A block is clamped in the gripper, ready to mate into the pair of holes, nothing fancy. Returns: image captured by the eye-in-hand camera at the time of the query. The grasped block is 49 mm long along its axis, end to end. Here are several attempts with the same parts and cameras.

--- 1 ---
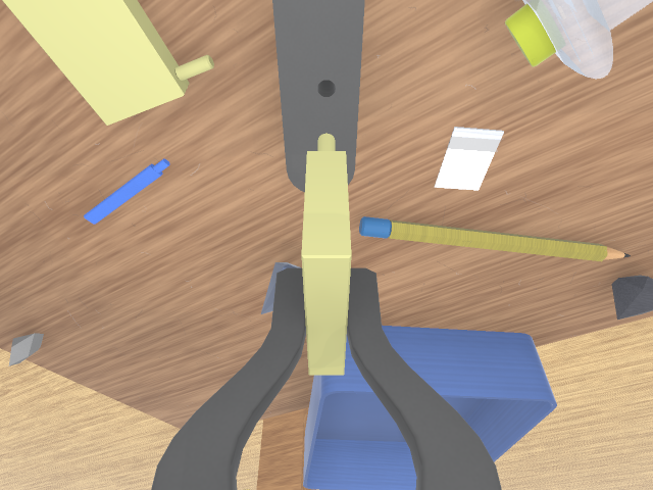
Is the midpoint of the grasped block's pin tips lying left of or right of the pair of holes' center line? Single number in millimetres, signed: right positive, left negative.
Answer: 0.0

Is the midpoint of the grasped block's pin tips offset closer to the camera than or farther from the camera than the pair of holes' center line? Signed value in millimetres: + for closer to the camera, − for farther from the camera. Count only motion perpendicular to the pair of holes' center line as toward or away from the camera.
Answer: 0.0

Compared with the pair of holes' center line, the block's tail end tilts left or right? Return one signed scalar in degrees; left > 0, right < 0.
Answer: 0

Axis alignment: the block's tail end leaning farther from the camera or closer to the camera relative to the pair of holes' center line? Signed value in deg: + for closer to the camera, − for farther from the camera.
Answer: 0

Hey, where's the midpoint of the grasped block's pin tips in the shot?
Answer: (326, 190)

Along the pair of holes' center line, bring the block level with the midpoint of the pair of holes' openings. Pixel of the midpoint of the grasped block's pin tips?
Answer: (326, 136)

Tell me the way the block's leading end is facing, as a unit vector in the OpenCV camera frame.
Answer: [0.00, -0.72, 0.69]

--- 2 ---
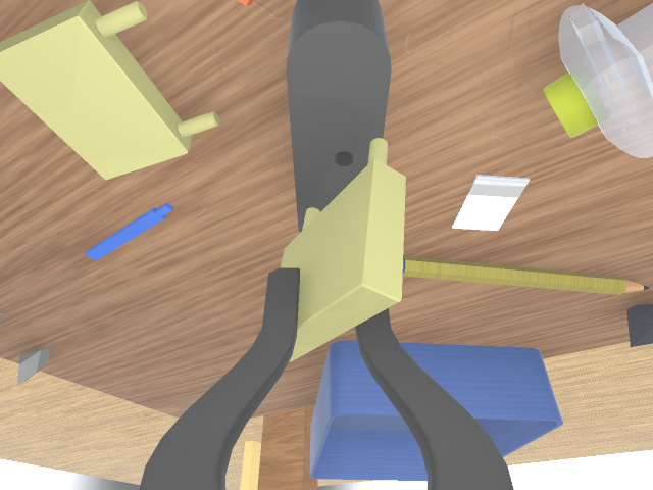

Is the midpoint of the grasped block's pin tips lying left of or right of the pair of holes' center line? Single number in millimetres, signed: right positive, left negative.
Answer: 0.5

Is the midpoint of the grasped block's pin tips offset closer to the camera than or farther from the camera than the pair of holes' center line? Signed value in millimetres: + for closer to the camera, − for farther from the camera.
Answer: 13.5

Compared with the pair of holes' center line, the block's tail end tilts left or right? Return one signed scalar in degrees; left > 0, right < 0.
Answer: 8

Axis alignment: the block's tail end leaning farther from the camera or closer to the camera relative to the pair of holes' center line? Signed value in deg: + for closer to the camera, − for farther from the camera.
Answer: -1

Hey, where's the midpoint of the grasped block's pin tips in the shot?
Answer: (343, 180)

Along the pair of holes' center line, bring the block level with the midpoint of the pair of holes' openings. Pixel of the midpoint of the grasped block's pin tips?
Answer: (342, 170)

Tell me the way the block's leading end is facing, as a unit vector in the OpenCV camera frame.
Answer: [0.13, -0.80, 0.58]

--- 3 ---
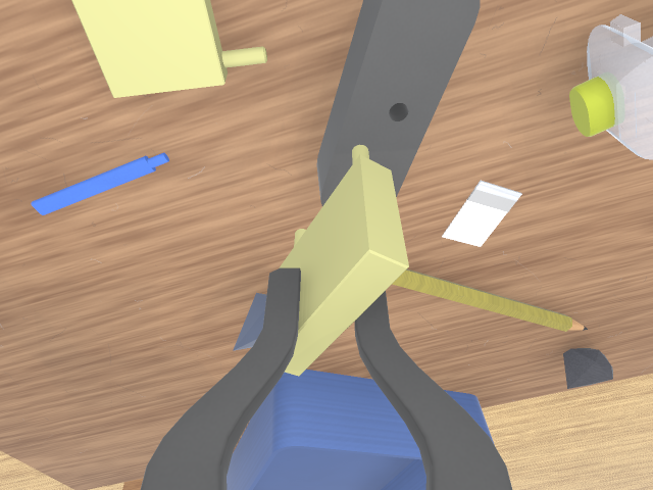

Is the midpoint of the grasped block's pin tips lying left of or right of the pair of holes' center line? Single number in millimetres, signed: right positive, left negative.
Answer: -17.4

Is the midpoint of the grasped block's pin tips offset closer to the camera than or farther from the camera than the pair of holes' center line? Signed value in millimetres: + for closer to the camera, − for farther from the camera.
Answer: 0.0

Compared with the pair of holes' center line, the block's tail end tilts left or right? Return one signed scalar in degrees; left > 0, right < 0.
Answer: 5

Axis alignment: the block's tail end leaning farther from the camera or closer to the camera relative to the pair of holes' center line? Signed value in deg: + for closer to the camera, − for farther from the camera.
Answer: -1

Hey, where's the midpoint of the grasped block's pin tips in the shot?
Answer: (328, 195)

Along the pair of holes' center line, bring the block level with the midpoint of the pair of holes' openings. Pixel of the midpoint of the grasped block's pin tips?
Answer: (326, 175)

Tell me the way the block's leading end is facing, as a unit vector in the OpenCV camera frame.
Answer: [0.00, -0.68, 0.73]
